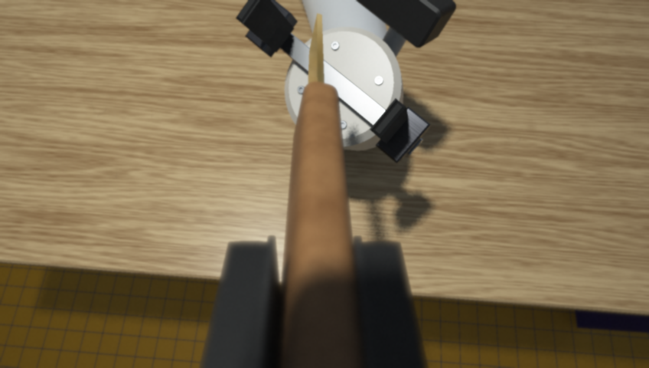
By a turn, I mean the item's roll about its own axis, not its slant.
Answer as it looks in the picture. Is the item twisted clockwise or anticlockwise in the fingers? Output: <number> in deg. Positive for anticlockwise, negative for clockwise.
-12
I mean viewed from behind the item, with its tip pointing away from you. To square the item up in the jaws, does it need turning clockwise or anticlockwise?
Anticlockwise
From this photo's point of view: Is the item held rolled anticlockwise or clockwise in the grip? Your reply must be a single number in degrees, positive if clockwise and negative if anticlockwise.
12
